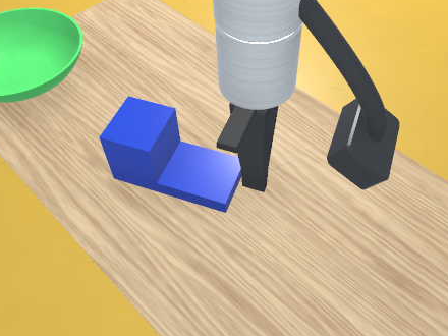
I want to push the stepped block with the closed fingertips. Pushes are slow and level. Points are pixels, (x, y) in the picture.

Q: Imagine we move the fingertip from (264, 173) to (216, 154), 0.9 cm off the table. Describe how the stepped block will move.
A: It slides, and turns counterclockwise by about 10° (seen from above).
